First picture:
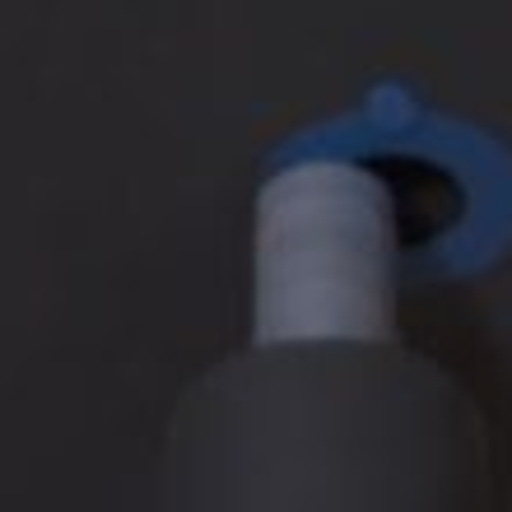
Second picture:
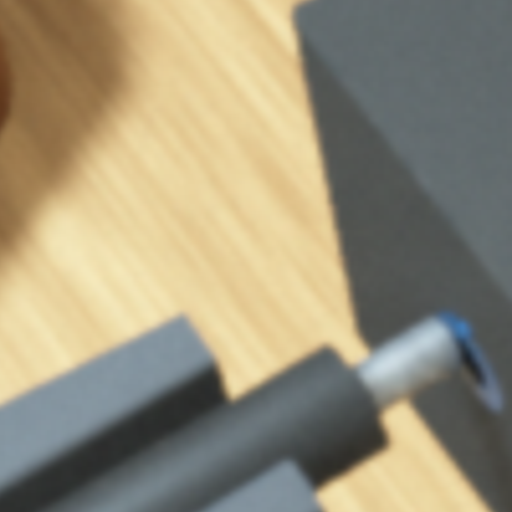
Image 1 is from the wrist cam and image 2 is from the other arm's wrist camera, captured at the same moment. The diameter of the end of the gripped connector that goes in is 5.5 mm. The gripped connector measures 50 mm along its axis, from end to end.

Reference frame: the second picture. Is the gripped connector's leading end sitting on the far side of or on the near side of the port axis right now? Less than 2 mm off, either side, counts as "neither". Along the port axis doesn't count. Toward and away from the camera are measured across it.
neither
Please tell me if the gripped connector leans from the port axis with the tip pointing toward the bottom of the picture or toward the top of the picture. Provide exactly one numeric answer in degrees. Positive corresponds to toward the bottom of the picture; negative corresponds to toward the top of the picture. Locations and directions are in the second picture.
0
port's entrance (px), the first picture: (392, 201)
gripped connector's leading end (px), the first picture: (325, 192)
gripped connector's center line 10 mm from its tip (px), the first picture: (325, 412)
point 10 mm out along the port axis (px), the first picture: (397, 420)
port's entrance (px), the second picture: (470, 361)
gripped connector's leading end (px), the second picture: (453, 338)
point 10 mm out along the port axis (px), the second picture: (384, 414)
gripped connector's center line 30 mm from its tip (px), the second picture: (187, 498)
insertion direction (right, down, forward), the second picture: [0.82, -0.53, 0.21]
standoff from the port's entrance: 0 mm
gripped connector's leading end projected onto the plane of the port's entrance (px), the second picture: (454, 337)
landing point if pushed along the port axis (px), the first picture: (325, 189)
